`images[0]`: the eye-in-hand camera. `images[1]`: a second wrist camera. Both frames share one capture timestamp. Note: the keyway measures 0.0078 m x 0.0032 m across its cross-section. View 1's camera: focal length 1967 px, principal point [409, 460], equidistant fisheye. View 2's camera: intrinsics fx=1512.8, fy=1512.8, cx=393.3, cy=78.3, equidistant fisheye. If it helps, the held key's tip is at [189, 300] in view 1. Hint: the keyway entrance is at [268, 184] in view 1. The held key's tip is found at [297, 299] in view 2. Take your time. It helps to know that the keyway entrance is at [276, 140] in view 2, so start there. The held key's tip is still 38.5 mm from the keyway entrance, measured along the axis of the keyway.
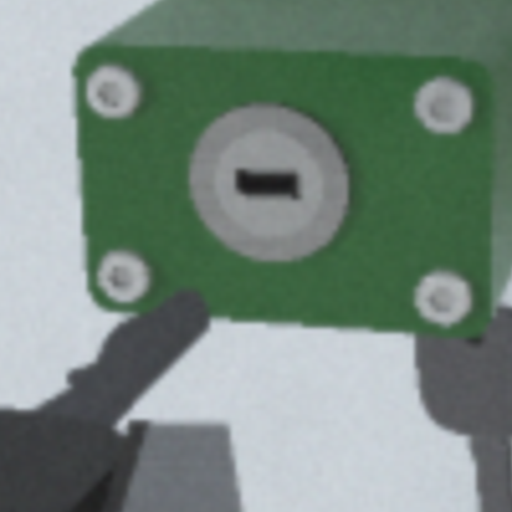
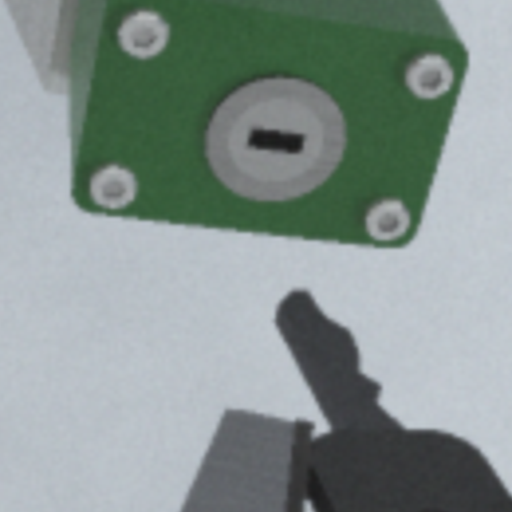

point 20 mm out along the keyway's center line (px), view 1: [218, 239]
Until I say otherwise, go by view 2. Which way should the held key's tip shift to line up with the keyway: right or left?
right
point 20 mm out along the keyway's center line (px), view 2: [297, 217]
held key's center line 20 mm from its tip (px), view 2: [353, 397]
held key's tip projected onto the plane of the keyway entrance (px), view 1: [290, 184]
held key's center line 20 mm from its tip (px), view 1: [96, 390]
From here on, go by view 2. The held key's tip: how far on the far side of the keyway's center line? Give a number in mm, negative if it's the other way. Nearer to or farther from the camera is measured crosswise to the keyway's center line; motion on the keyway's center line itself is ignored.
-1.1
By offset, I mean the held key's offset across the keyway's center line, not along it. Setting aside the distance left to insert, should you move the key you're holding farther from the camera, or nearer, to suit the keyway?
Farther
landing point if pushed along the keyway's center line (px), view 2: [256, 138]
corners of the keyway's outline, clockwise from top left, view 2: [251, 127], [306, 134], [301, 154], [246, 147]
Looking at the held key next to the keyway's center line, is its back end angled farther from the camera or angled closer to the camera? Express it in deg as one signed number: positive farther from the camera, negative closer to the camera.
0
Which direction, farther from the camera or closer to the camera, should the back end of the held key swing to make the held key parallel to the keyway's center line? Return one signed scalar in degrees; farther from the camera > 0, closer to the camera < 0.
0
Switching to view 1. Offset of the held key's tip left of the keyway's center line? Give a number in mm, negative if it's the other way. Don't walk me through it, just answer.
-2.7
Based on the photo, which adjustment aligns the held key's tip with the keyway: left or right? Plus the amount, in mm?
2.7 mm left
